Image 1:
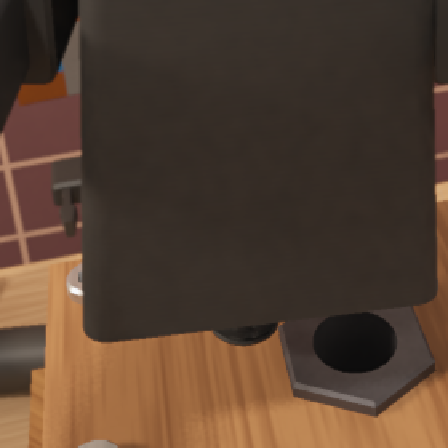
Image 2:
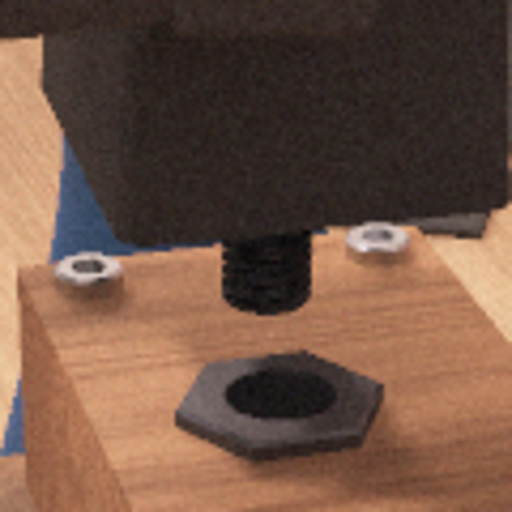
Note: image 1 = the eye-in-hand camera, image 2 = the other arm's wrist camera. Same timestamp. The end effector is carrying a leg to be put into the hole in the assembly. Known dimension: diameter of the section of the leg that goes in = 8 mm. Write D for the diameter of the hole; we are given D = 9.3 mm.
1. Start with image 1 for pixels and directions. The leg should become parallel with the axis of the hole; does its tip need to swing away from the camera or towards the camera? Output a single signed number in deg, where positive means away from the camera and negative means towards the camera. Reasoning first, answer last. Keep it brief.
If it were straight, the leg would be seen about 46° from end-on
It's seen about 47° from end-on
Its top leans 47 - 46 = 1° away from the camera, so its tip points towards the camera
Answer: 1

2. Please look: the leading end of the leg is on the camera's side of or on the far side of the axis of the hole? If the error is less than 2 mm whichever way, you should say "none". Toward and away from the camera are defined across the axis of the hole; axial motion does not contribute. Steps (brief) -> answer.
Image 1: tip at (244, 321), hole at (354, 340)
Image 2: tip at (266, 295), hole at (280, 394)
Let g be the gap along the axis, d the offset away from image 1's camera, and s the offset to the right in image 1
s ≈ -11.9 mm
In image 1 it looks 2.2 mm out along the axis: 0.71 g + 0.7 d + 0.05 s = 2.2
In image 2 it looks -1.3 mm across the axis (right is positive): 0.99 d + 0.14 s = -1.3
Solving: g = 3.6 mm, d = 0.4 mm
Answer: none

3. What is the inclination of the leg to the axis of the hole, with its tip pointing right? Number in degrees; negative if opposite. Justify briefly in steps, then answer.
Tip at (244, 321)
30 mm back along its center line: (240, 83)
If it were straight, that would be at (220, 86)
The difference has a component of 20.2 px right
At about 10.31 px/mm, that's 20.2 / 10.31 = 2.0 mm
Its top leans asin(2.0 / 30) = 4° that way, so its tip points left
Answer: -4
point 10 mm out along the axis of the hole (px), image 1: (351, 269)
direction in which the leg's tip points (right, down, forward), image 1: [0.00, 0.91, 0.41]
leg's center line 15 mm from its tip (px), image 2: (270, 138)
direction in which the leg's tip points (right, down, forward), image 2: [-0.09, 0.87, 0.49]
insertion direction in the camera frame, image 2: [-0.06, 0.90, 0.44]
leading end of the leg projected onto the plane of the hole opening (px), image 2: (266, 332)
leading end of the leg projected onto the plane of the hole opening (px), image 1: (246, 346)
